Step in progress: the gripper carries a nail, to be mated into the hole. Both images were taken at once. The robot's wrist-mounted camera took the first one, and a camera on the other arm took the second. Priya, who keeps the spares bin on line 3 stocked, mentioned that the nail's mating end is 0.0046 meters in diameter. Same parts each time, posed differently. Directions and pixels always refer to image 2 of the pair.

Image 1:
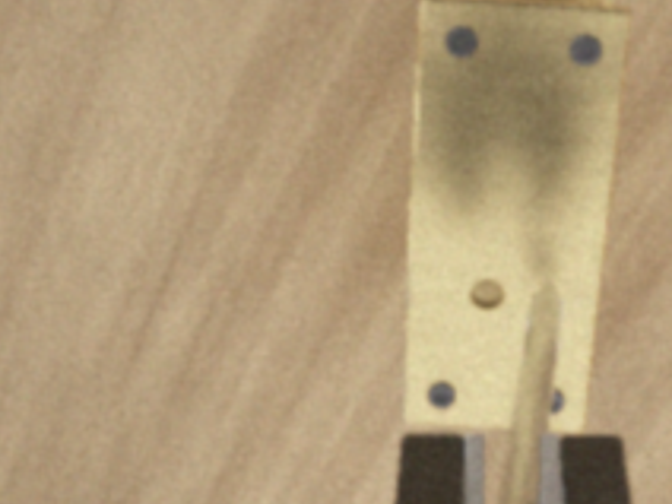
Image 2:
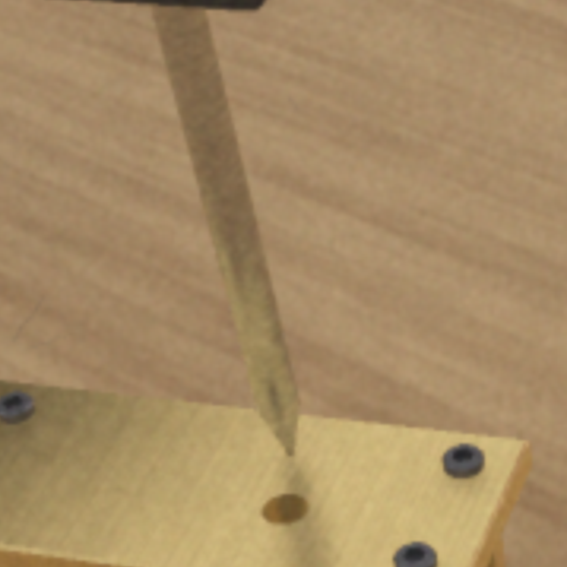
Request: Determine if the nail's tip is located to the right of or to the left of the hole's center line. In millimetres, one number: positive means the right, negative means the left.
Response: 1.8
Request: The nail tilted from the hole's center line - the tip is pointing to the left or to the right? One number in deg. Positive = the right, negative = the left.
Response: 2
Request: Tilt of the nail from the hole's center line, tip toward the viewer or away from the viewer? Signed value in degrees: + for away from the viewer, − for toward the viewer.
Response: 5
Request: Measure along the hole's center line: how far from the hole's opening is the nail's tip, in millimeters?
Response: 0.2 mm

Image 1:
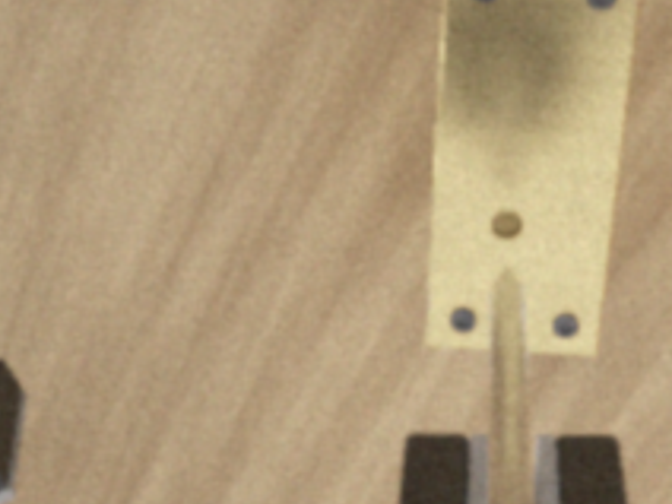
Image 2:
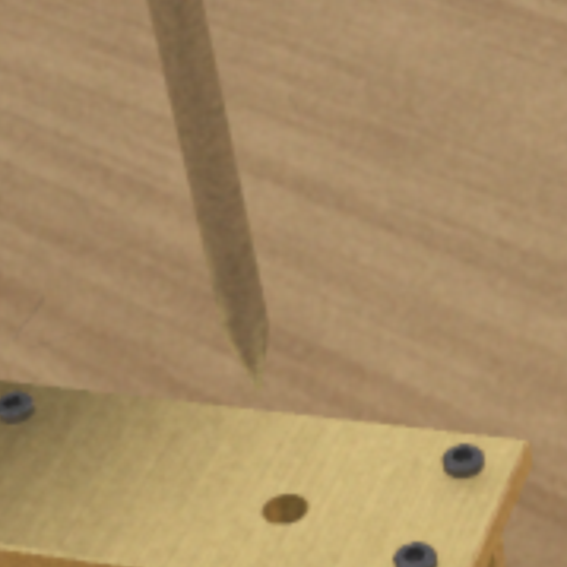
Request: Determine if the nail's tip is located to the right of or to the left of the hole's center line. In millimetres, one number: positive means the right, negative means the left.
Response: 0.0
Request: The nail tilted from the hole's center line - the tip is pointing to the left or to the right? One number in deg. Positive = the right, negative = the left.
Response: 0
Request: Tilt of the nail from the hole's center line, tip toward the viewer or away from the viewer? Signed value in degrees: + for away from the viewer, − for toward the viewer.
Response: 0
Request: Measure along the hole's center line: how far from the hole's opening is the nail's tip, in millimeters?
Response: 15.1 mm

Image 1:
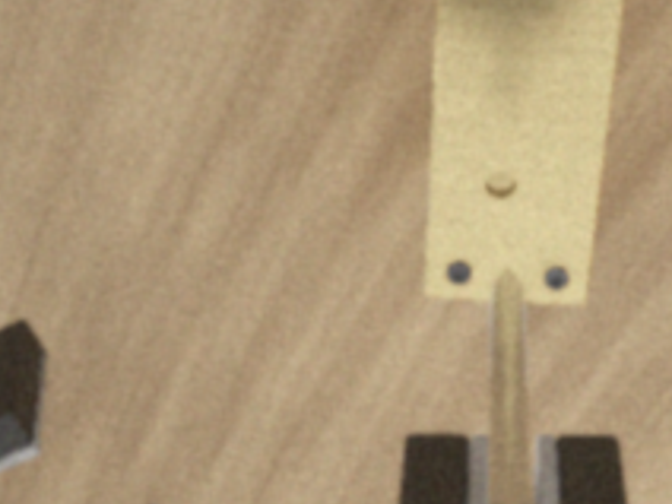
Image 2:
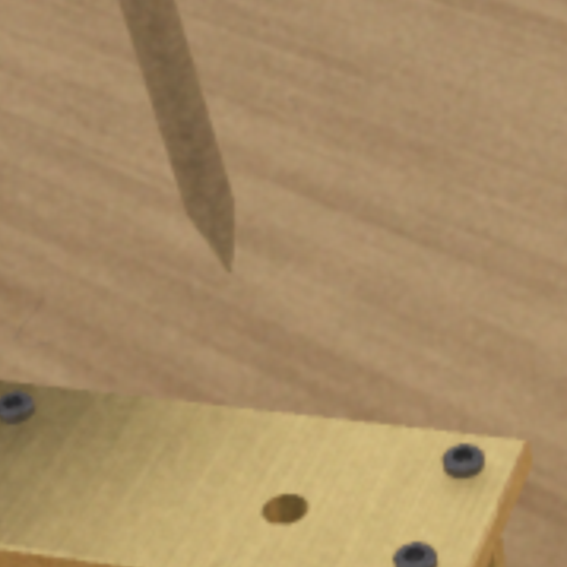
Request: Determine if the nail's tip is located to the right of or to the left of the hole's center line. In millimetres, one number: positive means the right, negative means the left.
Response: -0.3
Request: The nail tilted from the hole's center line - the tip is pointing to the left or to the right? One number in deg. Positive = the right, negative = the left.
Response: 4
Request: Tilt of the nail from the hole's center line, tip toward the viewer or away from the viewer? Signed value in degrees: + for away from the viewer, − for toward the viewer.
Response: -2
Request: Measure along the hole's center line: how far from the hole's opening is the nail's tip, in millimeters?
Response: 27.3 mm

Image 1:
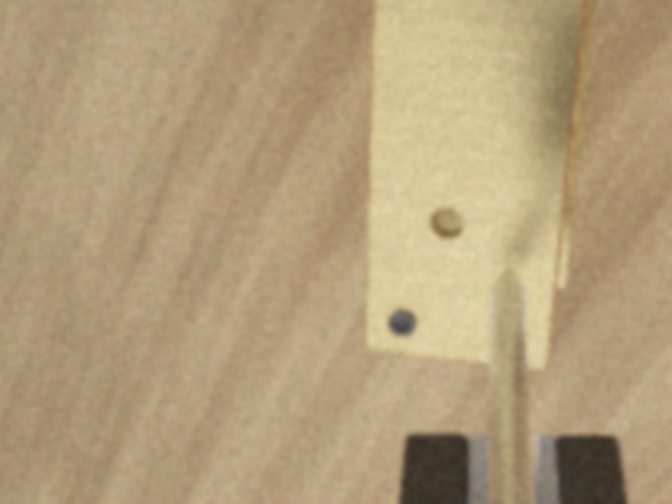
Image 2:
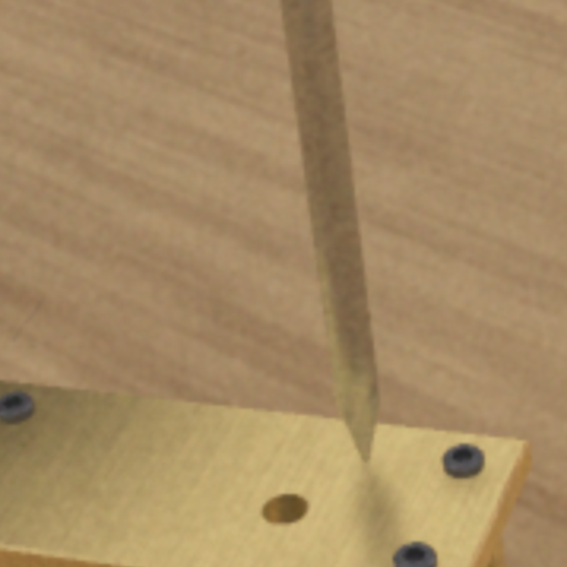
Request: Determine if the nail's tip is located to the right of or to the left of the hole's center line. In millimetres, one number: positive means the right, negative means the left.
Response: 9.2
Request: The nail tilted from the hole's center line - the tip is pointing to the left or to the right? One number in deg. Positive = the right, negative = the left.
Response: -2
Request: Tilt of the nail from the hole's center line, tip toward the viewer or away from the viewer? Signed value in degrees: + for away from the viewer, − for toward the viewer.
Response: -7
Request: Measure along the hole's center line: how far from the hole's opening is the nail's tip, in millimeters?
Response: 0.2 mm

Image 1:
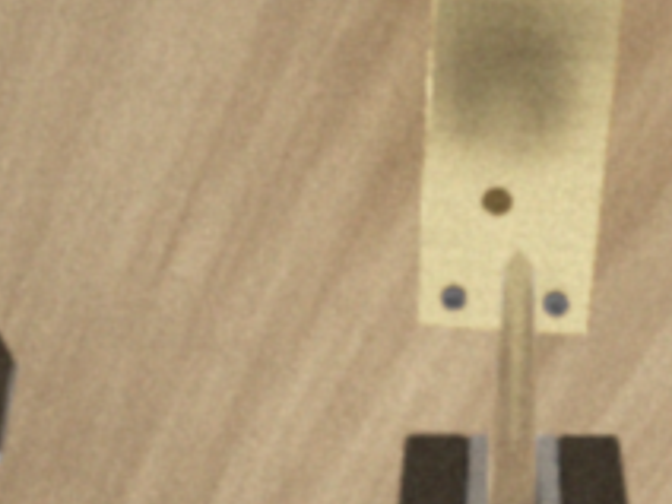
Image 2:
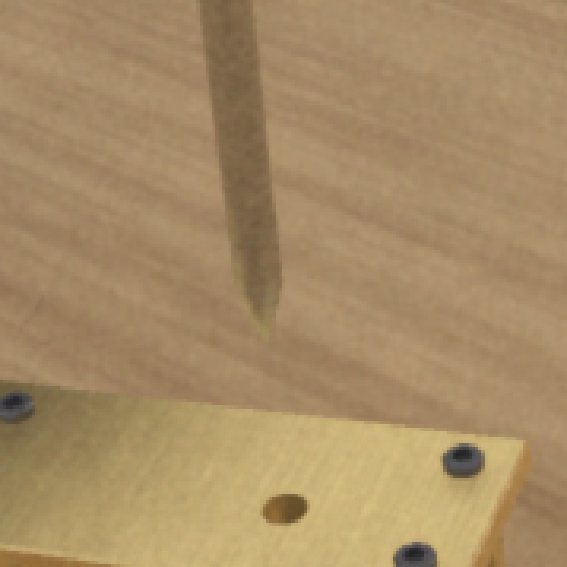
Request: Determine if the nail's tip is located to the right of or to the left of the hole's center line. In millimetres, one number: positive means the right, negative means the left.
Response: 1.6
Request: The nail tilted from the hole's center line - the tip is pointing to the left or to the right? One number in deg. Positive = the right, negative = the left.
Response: -4
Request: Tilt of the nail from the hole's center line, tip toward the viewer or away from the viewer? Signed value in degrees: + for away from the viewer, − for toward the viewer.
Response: 4
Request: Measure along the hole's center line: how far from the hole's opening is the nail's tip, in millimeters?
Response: 18.3 mm

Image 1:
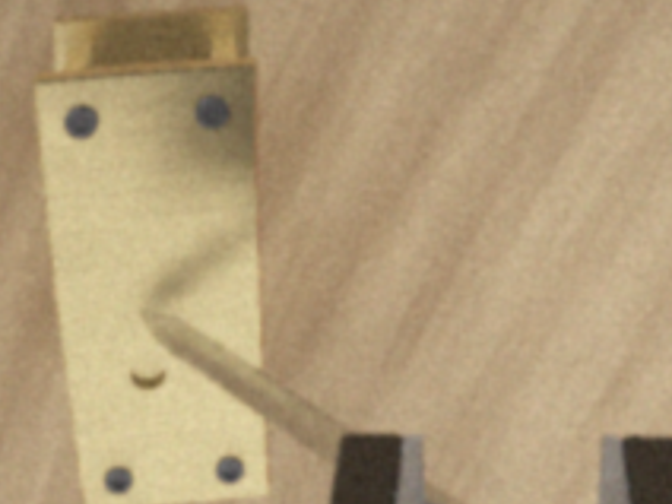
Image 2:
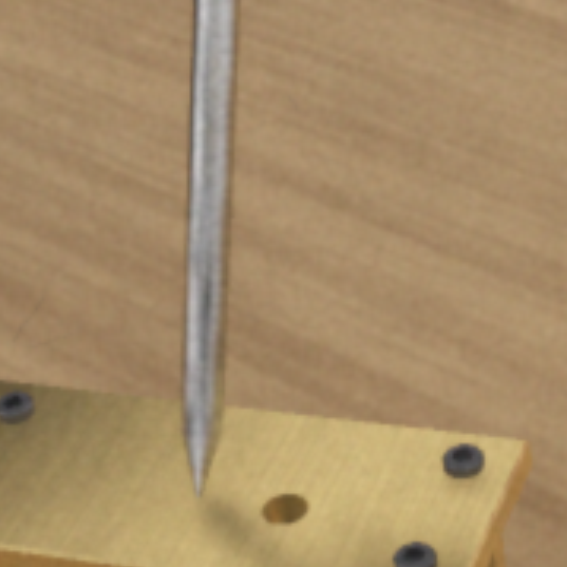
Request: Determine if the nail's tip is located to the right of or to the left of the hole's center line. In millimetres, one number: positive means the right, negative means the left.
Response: -8.4
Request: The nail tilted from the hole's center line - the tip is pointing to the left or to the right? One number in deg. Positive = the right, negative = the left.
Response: -16
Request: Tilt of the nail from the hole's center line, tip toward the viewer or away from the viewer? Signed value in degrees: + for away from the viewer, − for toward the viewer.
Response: -28
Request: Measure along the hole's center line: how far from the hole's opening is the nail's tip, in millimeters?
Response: 0.3 mm
